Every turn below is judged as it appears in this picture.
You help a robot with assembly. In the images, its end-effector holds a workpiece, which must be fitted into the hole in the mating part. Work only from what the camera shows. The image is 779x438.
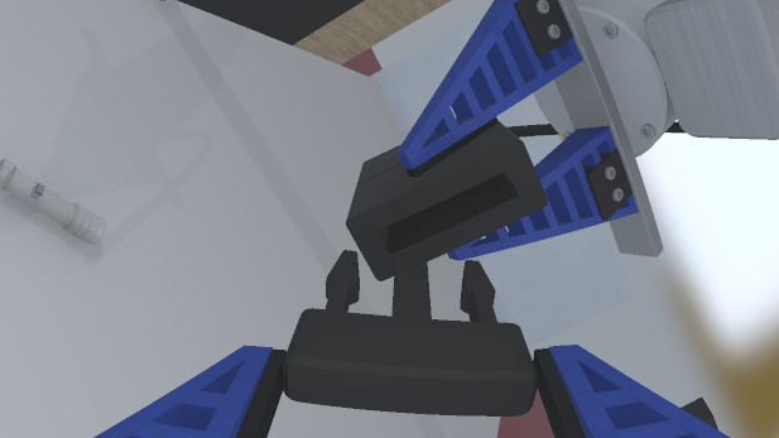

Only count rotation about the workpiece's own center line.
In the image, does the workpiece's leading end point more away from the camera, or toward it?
Away
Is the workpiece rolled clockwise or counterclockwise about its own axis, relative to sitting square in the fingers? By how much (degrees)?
Clockwise, 5.4°
